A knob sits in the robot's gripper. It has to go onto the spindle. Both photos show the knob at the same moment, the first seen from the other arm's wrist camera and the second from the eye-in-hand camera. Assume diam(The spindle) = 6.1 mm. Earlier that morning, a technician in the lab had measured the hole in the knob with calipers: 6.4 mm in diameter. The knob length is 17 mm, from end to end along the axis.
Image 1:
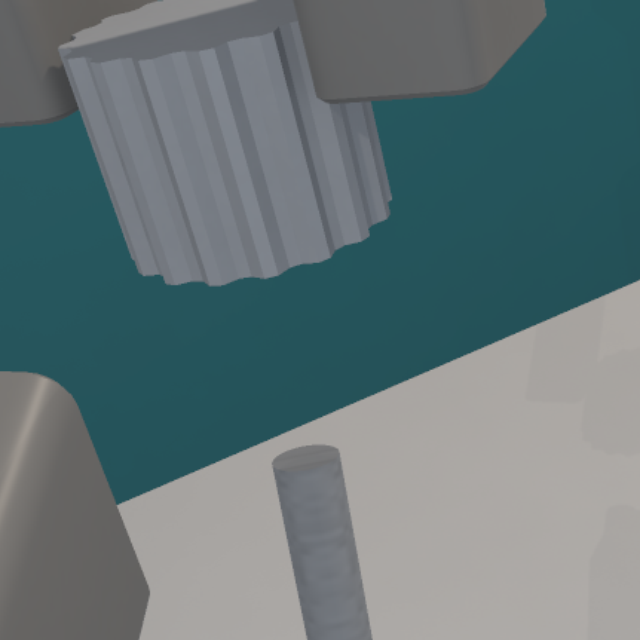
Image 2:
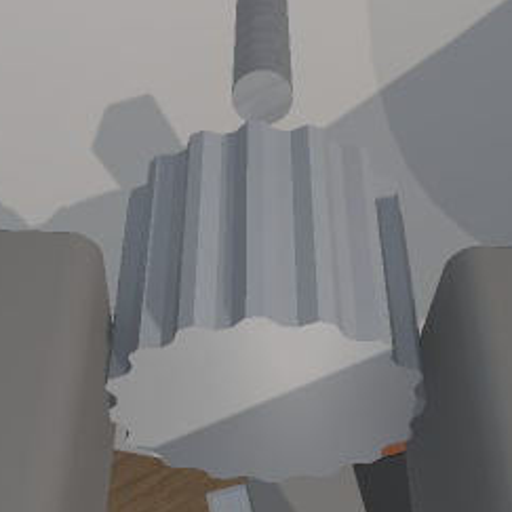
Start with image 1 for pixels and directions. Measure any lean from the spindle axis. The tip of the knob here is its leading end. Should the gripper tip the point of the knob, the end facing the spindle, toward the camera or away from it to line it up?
Toward the camera

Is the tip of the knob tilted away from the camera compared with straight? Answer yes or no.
yes

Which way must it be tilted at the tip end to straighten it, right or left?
left
